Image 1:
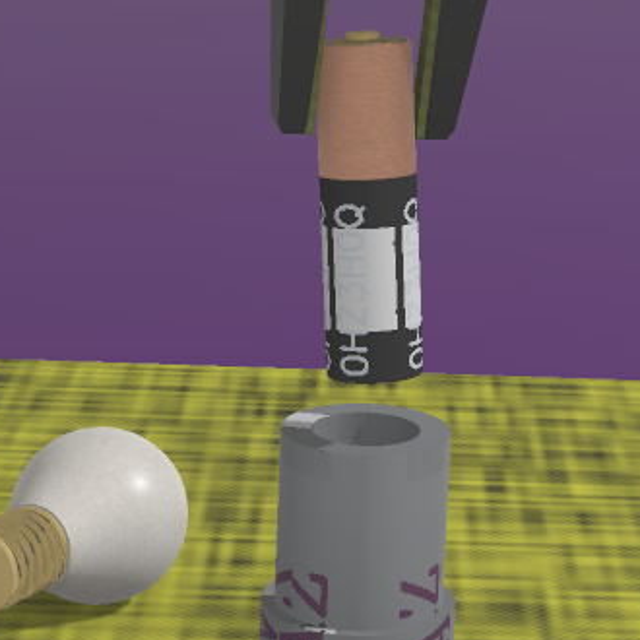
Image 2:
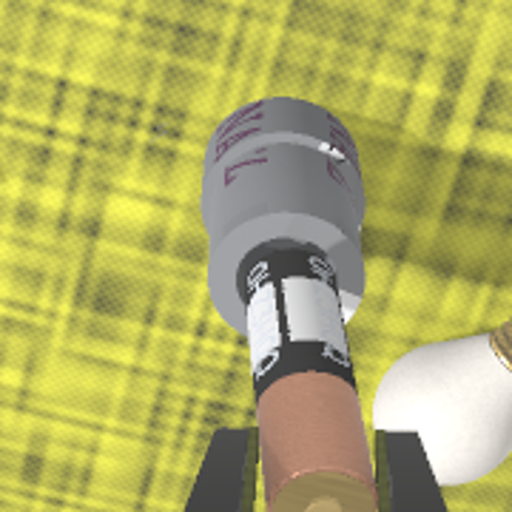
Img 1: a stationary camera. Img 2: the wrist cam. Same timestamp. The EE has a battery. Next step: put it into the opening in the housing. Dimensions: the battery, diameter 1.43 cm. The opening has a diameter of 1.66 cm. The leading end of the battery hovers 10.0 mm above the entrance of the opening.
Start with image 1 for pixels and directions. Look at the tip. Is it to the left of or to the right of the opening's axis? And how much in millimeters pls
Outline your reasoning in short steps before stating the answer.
Tip at [375, 375], opening at [365, 428]
Gap along the axis ≈ 10.0 mm
Pushed straight in, it lands at [372, 439]
Its miss has a component of 6.9 px to the right
Scale that way ≈ 6.66 px/mm
Offset = 6.9 / 6.66 = 1.0 mm
Answer: Right, 1.0 mm
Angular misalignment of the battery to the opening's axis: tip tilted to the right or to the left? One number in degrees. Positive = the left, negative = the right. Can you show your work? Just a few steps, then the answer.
Tip at [375, 375]
50 mm back along its center line: [362, 40]
If it were straight, that would be at [389, 43]
The difference has a component of 27.1 px to the left
At about 6.87 px/mm, that's 27.1 / 6.87 = 3.9 mm
Its back end leans asin(3.9 / 50) = 4° that way, so its tip points to the right
Answer: -4
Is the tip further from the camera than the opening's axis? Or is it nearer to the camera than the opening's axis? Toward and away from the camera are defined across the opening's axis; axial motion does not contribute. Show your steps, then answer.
Image 1: tip at [375, 375], opening at [365, 428]
Image 2: tip at [290, 284], opening at [286, 281]
Let g be the gap along the axis, d the offset away from image 1's camera, and s the offset to the right in image 1
s ≈ 1.0 mm
In image 1 it looks 8.0 mm out along the axis: 0.95 g + 0.3 d = 8.0
In image 2 it looks 0.6 mm out along the axis: 0.5 g + 0.82 d - 0.26 s = 0.6
Solving: g = 10.0 mm, d = -5.1 mm
Answer: Nearer
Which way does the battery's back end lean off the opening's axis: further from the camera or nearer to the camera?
Further
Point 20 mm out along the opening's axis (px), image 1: [371, 301]
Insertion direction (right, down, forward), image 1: [-0.06, 0.98, 0.19]
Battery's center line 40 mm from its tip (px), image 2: [315, 456]
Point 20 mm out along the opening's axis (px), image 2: [289, 346]
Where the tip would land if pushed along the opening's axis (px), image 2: [288, 254]
